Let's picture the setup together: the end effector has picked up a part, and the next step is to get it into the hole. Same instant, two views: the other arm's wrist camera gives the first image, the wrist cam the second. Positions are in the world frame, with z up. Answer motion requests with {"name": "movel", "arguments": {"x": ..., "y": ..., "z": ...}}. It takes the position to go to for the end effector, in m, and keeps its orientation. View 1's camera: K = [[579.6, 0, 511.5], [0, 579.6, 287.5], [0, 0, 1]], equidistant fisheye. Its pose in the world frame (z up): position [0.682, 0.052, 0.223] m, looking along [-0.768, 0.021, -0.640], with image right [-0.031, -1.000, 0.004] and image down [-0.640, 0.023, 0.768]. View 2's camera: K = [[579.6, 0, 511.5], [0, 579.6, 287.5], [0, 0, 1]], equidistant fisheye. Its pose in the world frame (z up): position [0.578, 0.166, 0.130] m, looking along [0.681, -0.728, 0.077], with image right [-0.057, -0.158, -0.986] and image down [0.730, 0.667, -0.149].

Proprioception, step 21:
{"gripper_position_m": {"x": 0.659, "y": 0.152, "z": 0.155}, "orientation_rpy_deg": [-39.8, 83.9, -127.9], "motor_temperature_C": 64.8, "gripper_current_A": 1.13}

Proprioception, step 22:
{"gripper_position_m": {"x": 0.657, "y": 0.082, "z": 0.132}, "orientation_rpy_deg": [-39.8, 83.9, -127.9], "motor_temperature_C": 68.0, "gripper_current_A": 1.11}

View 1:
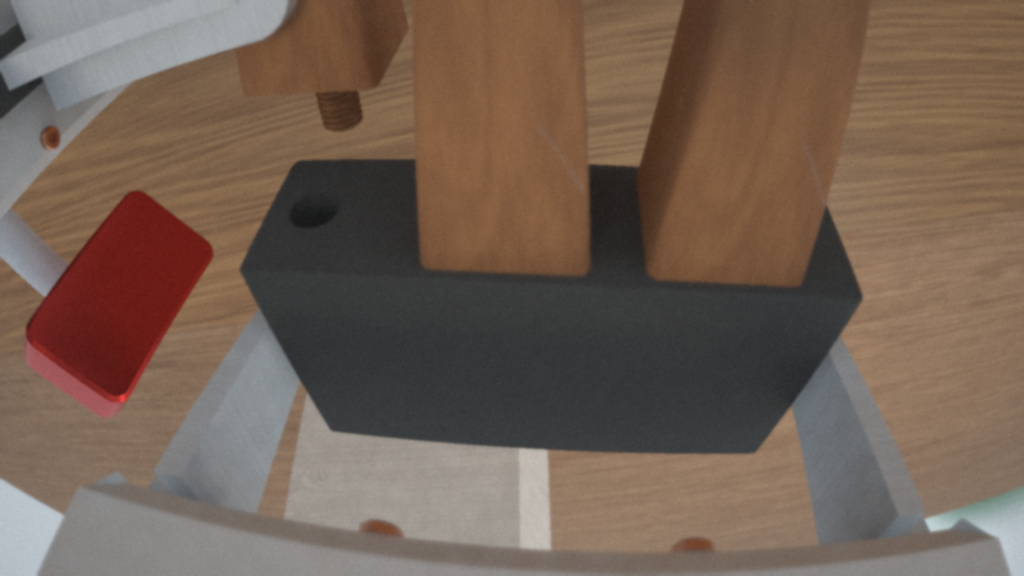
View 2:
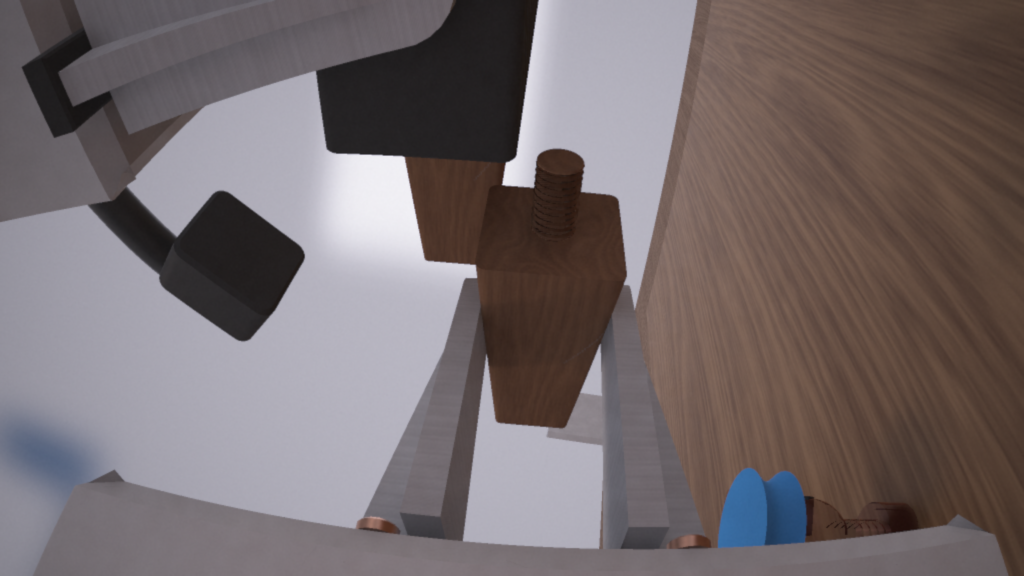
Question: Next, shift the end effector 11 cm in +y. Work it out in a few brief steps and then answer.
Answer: Now at {"x": 0.657, "y": 0.082, "z": 0.132}
Move by {"x": 0.000, "y": 0.110, "z": 0.000}
x: 0.657 + 0.000 = 0.657
y: 0.082 + 0.110 = 0.192
z: 0.132 + 0.000 = 0.132
Answer: {"name": "movel", "arguments": {"x": 0.657, "y": 0.192, "z": 0.132}}
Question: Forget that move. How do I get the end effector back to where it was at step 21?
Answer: {"name": "movel", "arguments": {"x": 0.659, "y": 0.152, "z": 0.155}}
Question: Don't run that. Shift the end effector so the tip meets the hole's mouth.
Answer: {"name": "movel", "arguments": {"x": 0.654, "y": 0.083, "z": 0.153}}
